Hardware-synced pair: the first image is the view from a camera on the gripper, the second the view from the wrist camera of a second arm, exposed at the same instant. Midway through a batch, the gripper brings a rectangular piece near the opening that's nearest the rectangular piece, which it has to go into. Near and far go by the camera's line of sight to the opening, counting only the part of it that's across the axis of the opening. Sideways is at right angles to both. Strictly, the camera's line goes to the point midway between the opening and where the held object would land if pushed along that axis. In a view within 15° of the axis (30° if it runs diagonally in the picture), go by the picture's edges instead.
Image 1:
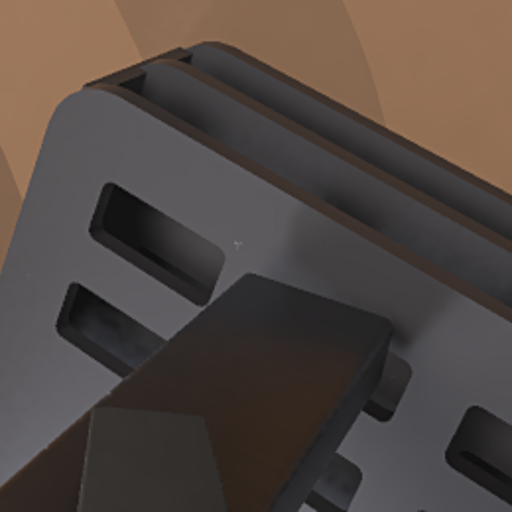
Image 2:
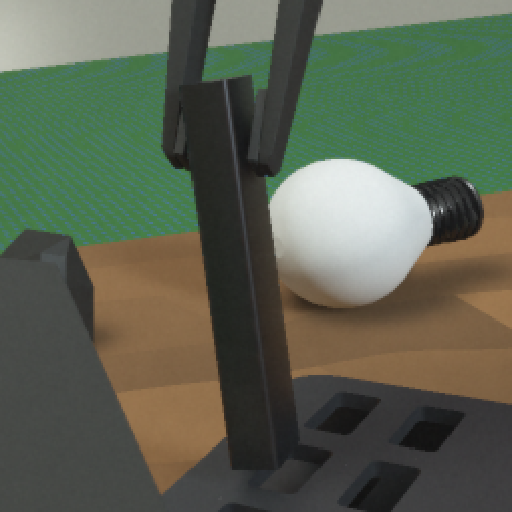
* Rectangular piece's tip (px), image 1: [309, 329]
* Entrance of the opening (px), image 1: [331, 353]
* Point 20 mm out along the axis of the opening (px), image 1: [275, 406]
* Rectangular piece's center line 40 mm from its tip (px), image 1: [227, 424]
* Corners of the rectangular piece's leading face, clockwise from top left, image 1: [242, 269], [395, 320], [378, 390], [227, 336]
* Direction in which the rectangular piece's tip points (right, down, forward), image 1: [0.39, -0.11, 0.91]
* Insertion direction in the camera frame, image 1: [0.53, -0.19, 0.82]
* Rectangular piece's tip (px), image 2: [266, 453]
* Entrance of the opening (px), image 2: [290, 467]
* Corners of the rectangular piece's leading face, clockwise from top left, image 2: [254, 438], [301, 438], [278, 470], [228, 469]
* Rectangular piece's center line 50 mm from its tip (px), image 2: [237, 240]
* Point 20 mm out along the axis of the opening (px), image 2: [287, 387]
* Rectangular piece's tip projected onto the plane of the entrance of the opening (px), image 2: [266, 470]
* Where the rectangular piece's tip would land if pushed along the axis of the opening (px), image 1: [320, 319]

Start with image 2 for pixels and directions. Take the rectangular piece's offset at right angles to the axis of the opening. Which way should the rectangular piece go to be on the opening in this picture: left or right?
right

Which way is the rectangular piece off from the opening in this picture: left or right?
left

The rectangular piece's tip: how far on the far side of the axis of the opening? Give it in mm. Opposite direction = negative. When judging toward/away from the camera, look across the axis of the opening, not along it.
-1.7

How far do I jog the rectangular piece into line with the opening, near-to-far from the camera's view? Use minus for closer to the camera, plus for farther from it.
+1.7 mm

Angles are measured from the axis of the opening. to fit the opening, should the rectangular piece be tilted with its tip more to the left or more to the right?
left

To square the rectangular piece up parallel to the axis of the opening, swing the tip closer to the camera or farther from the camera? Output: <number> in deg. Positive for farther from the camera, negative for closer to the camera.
9

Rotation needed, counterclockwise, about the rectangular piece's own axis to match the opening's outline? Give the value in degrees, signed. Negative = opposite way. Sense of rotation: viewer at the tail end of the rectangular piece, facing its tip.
-11

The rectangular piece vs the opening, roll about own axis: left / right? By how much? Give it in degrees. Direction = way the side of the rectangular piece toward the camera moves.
Right, 11 deg
